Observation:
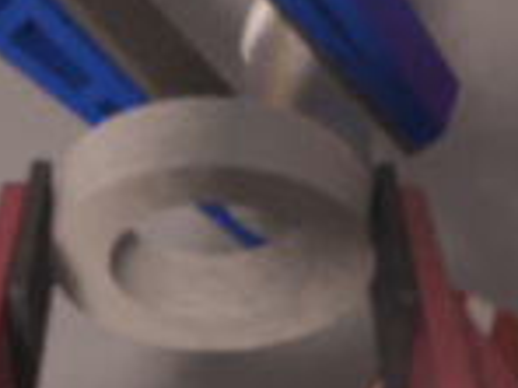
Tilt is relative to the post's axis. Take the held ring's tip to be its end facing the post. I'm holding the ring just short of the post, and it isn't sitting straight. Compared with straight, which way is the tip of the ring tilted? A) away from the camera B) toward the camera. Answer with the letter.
B
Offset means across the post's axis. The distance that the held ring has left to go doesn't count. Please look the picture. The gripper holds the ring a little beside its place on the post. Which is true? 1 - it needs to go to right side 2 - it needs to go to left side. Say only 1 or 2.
1
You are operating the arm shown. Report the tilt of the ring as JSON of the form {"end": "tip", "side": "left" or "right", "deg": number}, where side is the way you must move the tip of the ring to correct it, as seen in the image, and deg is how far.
{"end": "tip", "side": "right", "deg": 11}
